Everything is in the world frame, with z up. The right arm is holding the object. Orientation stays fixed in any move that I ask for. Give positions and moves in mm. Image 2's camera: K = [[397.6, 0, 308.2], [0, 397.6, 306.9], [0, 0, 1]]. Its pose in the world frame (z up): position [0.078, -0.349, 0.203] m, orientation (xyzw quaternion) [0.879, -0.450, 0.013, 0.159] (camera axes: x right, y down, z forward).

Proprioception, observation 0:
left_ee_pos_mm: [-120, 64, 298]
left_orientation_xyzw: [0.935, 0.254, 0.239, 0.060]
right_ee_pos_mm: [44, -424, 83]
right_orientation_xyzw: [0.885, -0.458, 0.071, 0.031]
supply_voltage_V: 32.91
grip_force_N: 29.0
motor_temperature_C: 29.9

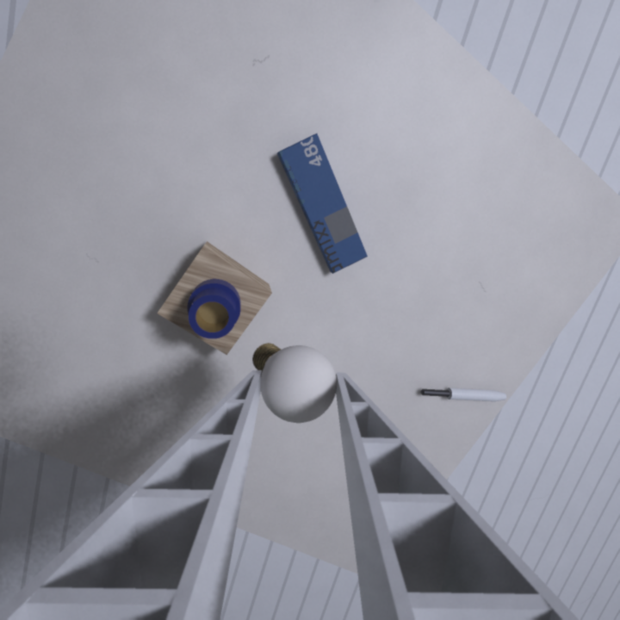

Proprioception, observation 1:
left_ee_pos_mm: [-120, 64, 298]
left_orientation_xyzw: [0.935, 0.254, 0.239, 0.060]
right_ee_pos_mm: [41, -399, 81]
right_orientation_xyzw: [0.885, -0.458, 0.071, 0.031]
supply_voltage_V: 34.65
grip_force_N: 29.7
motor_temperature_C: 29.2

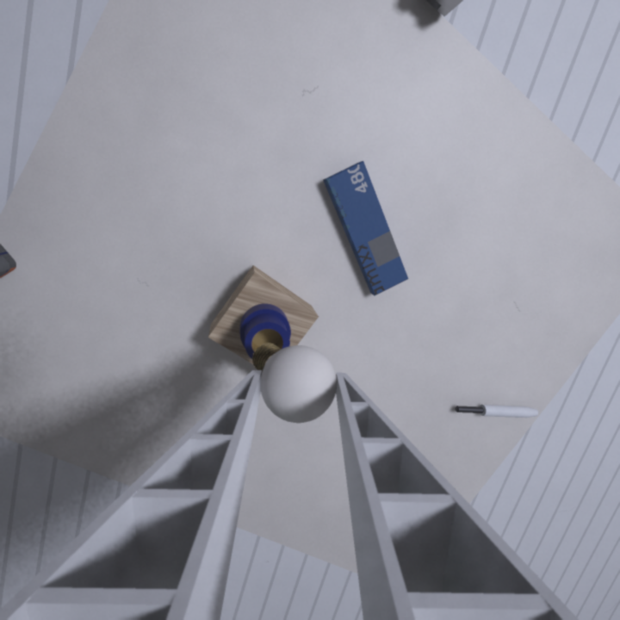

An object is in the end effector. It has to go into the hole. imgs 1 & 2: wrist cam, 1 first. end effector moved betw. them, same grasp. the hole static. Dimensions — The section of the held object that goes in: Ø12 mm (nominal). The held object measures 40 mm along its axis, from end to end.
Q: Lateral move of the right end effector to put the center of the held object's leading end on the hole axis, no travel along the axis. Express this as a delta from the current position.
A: [1, -1, 0]

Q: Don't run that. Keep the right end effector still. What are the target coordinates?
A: [41, -399, 81]
